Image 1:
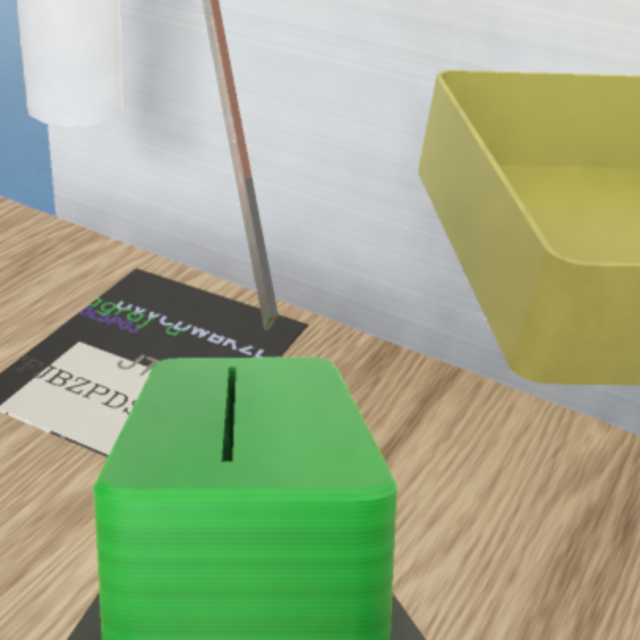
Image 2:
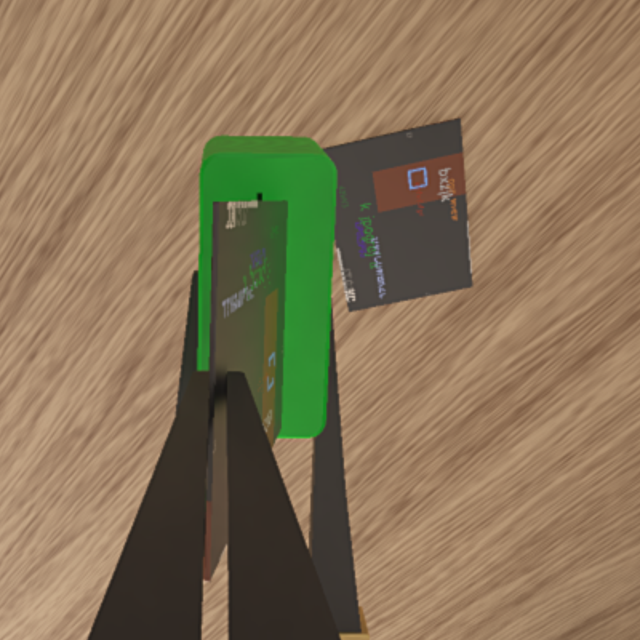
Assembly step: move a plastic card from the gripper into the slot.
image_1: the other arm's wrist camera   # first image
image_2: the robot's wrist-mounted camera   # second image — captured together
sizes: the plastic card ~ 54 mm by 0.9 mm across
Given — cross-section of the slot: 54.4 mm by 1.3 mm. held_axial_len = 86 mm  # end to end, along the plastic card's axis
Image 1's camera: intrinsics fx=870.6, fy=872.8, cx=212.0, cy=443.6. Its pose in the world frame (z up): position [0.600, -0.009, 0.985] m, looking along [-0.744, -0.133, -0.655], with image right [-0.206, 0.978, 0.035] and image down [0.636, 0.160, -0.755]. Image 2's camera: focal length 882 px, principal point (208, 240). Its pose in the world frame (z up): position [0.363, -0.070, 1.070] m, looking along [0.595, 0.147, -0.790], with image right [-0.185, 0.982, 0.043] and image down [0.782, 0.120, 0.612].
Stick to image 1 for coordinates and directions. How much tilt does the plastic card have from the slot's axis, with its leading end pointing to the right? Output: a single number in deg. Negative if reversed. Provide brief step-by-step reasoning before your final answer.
Leading end at (270, 325)
30 mm back along its center line: (228, 109)
If it were straight, that would be at (270, 96)
The difference has a component of 41.9 px to the left
At about 7.45 px/mm, that's 41.9 / 7.45 = 5.6 mm
Its tail end leans asin(5.6 / 30) = 11° that way, so its leading end points to the right
=> 11
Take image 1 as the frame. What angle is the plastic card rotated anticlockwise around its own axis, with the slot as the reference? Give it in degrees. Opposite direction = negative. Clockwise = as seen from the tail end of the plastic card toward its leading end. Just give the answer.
0
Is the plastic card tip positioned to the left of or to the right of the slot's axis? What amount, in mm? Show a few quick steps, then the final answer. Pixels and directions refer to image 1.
Leading end at (270, 325), slot at (230, 404)
Gap along the axis ≈ 11.4 mm
Pushed straight in, it lands at (269, 404)
Its miss has a component of 39.3 px to the right
Scale that way ≈ 6.92 px/mm
Offset = 39.3 / 6.92 = 5.7 mm
=> Right, 5.7 mm
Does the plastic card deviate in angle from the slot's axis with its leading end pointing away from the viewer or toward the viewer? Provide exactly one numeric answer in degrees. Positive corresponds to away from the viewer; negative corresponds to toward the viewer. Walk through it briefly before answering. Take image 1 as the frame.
If it were straight, the plastic card would be seen about 81° from end-on
It's seen about 91° from end-on
Its tail end leans 91 - 81 = 10° away from the viewer, so its leading end points toward the viewer
=> -10
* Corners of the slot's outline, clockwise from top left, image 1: (228, 368), (236, 368), (233, 459), (221, 459)
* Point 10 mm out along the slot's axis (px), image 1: (229, 335)
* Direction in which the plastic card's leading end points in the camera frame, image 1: [0.19, 0.98, 0.10]
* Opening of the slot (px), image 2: (257, 300)
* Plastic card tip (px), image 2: (283, 314)
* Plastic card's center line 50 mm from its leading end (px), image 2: (250, 350)
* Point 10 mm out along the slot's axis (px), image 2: (258, 313)
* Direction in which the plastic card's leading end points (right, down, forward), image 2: [0.20, -0.05, 0.98]
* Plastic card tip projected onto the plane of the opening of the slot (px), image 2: (279, 300)
